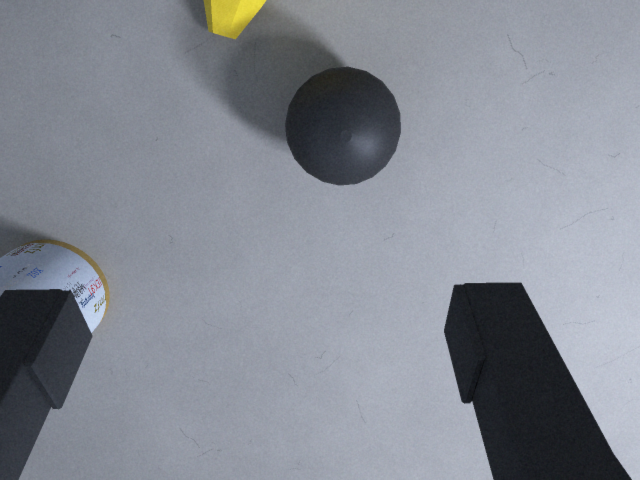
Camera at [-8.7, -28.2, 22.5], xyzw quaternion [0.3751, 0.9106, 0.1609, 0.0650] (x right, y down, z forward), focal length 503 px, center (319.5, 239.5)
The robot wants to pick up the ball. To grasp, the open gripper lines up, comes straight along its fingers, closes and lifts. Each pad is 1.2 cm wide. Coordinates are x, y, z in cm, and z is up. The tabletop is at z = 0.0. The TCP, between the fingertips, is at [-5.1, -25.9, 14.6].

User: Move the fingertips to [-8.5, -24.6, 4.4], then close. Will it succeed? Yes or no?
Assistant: No

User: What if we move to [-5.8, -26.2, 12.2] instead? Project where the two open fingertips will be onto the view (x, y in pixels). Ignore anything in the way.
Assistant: [140, 230] and [436, 225]
